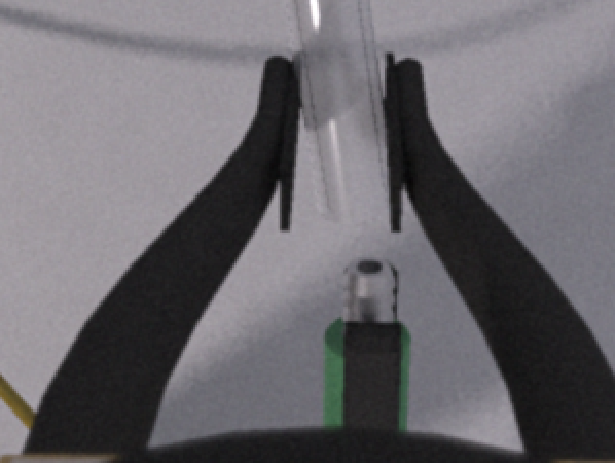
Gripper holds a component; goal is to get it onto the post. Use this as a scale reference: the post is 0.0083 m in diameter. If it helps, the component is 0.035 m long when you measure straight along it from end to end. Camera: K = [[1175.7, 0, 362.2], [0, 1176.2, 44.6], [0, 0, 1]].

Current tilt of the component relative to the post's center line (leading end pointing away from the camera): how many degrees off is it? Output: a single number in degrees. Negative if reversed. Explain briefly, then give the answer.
If it were straight, the component would be seen about 62° from end-on
It's seen about 59° from end-on
Its tail end leans 62 - 59 = 3° toward the camera, so its leading end points away from the camera
Answer: 3
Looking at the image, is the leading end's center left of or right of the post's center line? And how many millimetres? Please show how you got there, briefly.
Leading end at [357, 203], post at [369, 266]
Gap along the axis ≈ 13.5 mm
Pushed straight on, it lands at [355, 282]
Its miss has a component of 13.4 px left
Scale that way ≈ 6.46 px/mm
Offset = 13.4 / 6.46 = 2.1 mm
Answer: 2.1 mm left
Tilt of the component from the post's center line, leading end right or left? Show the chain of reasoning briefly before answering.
Leading end at [357, 203]
30 mm back along its center line: [329, 19]
If it were straight, that would be at [362, 13]
The difference has a component of 31.8 px left
At about 7.17 px/mm, that's 31.8 / 7.17 = 4.4 mm
Its tail end leans asin(4.4 / 30) = 8° that way, so its leading end points right
Answer: right
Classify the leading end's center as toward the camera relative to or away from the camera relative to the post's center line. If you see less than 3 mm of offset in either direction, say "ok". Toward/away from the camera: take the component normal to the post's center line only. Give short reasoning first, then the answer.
Leading end at [357, 203], post at [369, 266]
Gap along the axis ≈ 13.5 mm
Pushed straight on, it lands at [355, 282]
Its miss has a component of 15.6 px toward the camera
Scale that way ≈ 3.44 px/mm
Offset = 15.6 / 3.44 = 4.5 mm
Answer: toward
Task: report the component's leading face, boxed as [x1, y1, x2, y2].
[318, 183, 396, 225]
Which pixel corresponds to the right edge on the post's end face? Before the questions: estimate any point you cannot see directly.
[390, 267]
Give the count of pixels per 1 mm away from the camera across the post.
3.4
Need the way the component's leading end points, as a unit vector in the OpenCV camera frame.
[0.13, 0.91, 0.40]
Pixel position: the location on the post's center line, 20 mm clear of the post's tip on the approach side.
[372, 151]
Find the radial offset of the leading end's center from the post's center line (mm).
5.0
